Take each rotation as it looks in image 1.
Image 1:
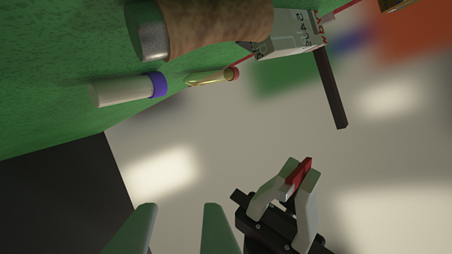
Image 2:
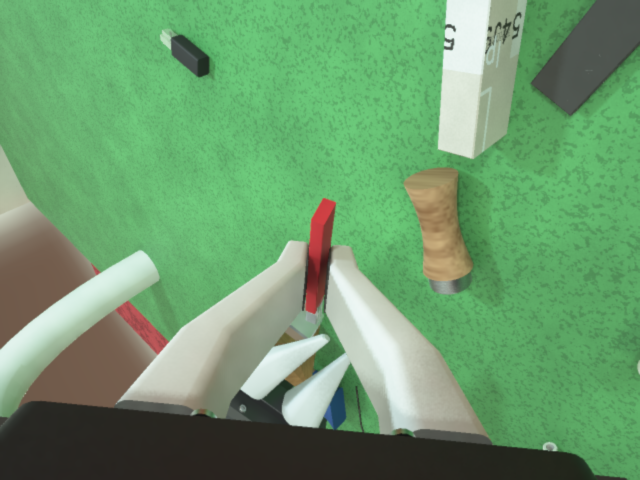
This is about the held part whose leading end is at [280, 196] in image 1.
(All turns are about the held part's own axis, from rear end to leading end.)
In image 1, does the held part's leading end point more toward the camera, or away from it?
Toward

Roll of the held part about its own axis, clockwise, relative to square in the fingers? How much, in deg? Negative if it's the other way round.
-19.1

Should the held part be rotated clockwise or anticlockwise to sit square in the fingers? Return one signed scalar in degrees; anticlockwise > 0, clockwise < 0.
-19.1
